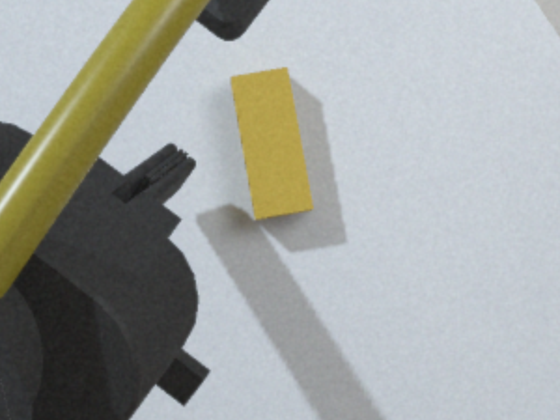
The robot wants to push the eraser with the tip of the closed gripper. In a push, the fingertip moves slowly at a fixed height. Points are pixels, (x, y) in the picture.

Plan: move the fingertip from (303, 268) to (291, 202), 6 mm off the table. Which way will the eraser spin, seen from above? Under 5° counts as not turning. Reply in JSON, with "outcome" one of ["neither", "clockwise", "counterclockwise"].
{"outcome": "neither"}
